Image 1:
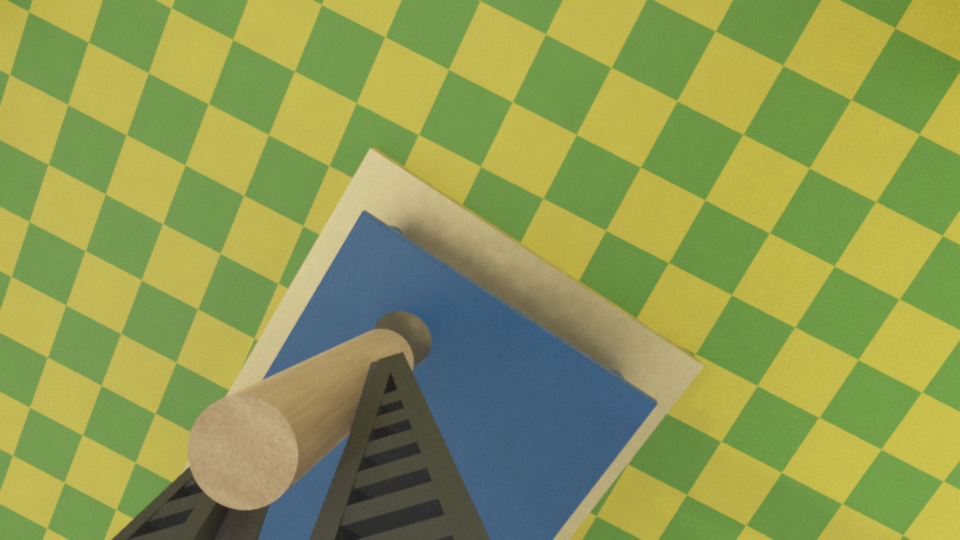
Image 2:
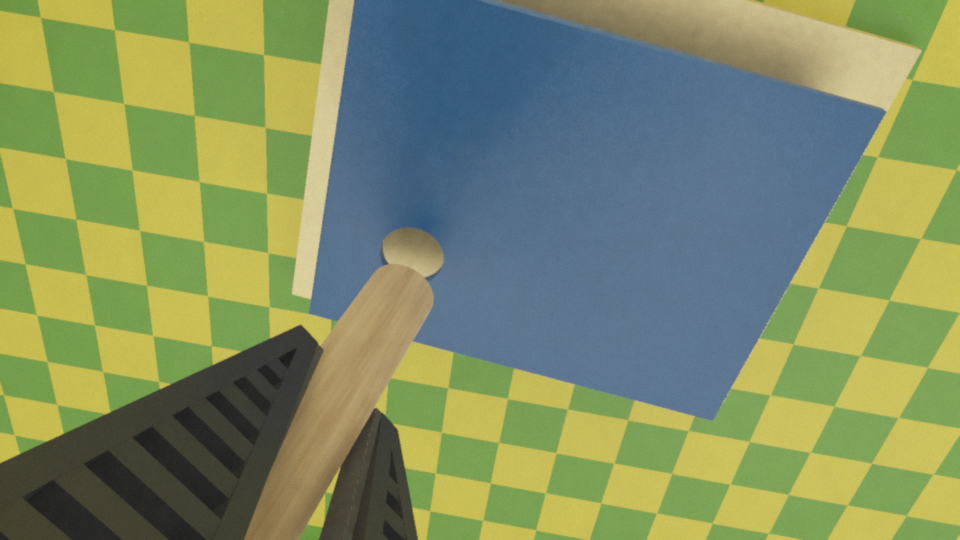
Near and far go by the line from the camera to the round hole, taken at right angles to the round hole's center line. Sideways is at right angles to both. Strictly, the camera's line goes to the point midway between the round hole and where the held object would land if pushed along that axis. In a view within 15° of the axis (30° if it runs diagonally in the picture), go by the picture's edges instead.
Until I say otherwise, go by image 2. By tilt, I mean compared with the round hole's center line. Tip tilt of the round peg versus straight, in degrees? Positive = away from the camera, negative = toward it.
-6°
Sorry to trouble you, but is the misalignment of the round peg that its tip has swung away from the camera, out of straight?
No
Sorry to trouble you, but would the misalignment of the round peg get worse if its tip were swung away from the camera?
No
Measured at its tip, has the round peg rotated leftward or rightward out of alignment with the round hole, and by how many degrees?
Rightward, 8°
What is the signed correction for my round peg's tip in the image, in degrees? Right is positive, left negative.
-8°
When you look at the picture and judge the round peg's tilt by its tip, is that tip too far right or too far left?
The tip is too far right.
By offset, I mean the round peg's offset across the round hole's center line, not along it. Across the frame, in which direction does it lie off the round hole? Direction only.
right
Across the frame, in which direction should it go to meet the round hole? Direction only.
left
